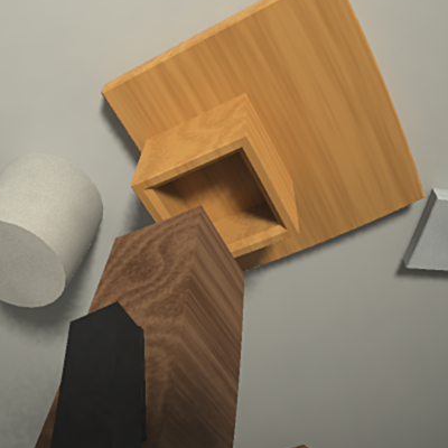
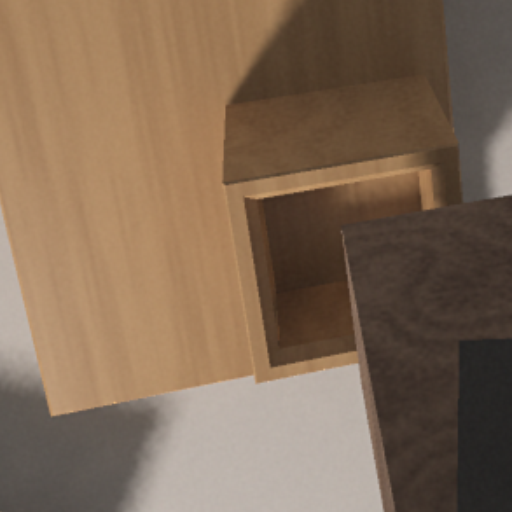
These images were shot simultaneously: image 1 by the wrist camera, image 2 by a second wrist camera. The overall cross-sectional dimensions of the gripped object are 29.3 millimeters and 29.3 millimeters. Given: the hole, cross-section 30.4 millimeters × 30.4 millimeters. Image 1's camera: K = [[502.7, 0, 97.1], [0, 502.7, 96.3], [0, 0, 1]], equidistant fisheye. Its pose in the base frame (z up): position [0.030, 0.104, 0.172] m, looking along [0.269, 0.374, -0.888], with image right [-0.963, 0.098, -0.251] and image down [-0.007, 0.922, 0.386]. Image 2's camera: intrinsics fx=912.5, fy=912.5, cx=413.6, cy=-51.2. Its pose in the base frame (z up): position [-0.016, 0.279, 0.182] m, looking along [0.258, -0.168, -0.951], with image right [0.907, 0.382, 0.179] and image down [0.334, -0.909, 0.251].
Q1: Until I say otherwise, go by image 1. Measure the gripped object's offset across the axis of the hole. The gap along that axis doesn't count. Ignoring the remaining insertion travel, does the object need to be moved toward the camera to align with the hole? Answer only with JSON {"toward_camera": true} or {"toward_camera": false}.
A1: {"toward_camera": true}
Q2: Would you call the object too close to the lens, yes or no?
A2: No
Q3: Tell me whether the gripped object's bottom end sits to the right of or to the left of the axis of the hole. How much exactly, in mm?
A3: left, 9.1 mm
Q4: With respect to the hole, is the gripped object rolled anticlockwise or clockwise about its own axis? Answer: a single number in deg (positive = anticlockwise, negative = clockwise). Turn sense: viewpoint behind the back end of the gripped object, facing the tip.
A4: 0
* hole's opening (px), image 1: (216, 211)
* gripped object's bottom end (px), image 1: (180, 257)
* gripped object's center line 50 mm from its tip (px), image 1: (152, 392)
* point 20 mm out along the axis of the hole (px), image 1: (212, 252)
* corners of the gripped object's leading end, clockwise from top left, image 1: (115, 237), (201, 205), (244, 274), (162, 300)
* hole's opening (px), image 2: (355, 266)
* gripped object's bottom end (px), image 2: (440, 287)
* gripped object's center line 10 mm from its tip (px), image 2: (453, 327)
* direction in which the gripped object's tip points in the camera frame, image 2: [-0.18, -0.25, 0.95]
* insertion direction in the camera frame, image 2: [-0.18, -0.25, 0.95]
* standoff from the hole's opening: 13.5 mm
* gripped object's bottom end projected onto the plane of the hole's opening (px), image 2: (424, 241)
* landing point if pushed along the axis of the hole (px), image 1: (185, 230)
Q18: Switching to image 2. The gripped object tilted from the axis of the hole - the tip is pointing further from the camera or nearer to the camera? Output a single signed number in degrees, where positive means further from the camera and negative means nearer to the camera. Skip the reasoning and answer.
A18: 0
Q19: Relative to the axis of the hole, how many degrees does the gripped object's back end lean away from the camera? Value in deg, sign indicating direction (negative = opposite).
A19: 0
